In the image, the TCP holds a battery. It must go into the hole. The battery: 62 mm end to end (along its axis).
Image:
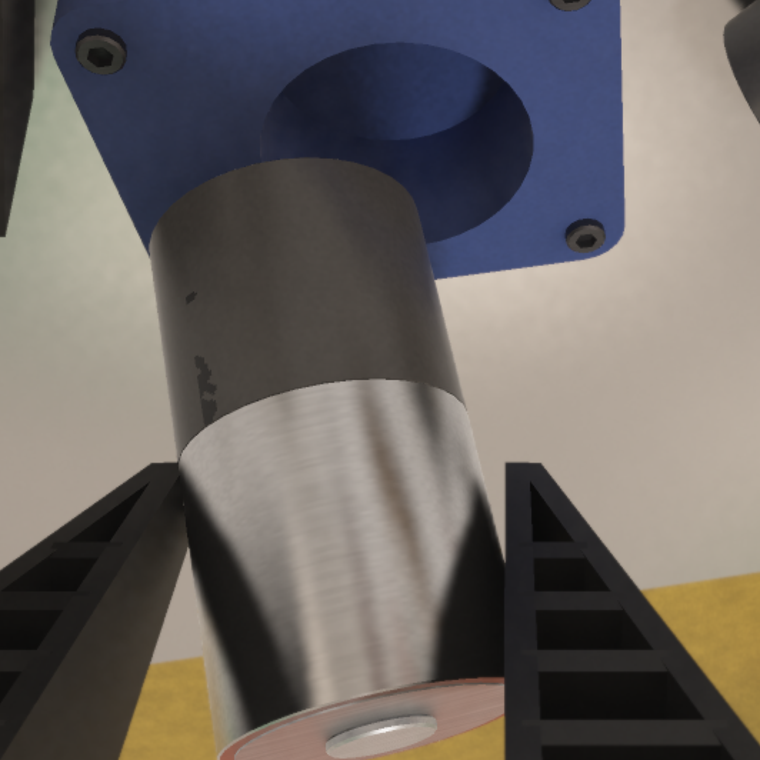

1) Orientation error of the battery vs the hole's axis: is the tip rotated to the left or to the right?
Left
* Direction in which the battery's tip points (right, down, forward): [-0.23, -0.87, 0.43]
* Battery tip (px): [286, 238]
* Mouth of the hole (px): [398, 153]
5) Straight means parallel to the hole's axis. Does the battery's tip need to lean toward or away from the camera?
It needs to lean away from the camera.
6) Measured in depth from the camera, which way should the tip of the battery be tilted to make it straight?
Away from the camera
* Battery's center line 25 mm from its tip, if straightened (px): [284, 401]
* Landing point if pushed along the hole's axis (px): [287, 201]
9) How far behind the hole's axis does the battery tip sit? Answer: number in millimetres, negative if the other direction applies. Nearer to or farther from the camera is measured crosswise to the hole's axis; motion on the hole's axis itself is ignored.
8.1
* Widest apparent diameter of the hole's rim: 273 px
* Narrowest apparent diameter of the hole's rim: 204 px
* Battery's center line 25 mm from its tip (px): [321, 418]
